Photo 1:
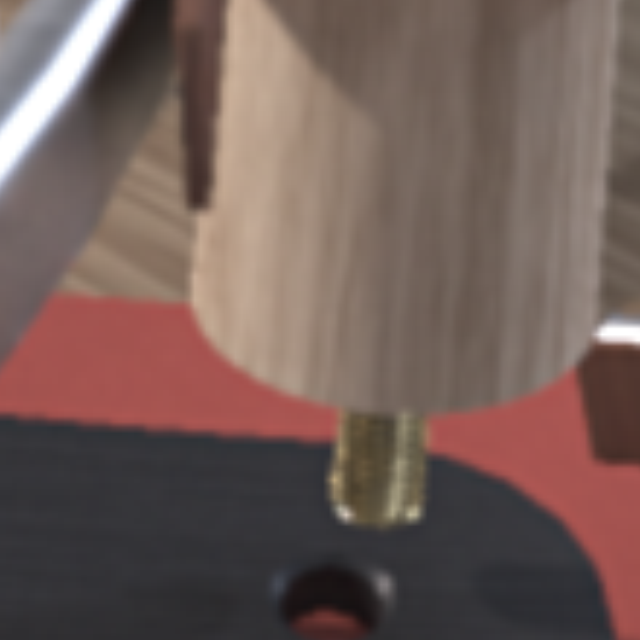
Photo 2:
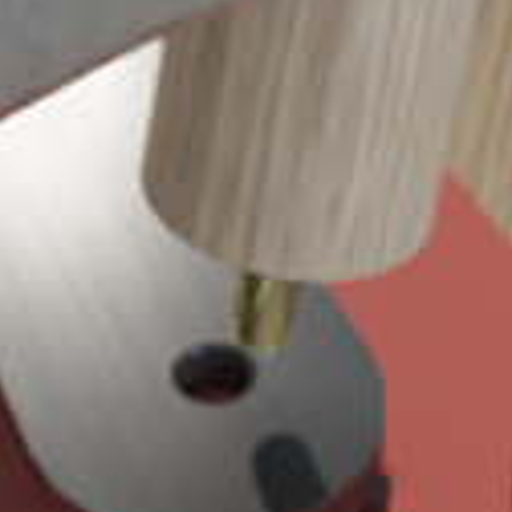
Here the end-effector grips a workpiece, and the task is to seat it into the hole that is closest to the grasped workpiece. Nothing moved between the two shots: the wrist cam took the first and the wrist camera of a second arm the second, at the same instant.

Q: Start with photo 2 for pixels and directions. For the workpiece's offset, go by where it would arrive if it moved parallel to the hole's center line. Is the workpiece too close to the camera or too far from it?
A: Too close

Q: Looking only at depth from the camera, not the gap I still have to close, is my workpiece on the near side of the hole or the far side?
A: It's on the near side.

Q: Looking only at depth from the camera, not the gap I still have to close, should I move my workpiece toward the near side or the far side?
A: Toward the far side.

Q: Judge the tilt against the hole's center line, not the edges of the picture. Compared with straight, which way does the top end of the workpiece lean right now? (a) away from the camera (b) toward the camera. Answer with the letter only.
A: a

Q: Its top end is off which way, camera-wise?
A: Away from the camera.

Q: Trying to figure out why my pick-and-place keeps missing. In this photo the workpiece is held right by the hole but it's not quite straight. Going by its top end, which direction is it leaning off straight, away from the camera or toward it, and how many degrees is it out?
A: Away from the camera, 4°

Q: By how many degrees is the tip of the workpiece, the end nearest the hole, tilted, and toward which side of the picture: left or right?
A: 9° to the left

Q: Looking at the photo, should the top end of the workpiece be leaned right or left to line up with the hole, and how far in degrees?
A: Left, 9°

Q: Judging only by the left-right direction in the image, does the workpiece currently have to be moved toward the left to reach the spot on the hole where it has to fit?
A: Yes

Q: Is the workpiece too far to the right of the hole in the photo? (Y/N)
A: Y

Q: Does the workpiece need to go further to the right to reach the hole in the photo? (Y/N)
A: N
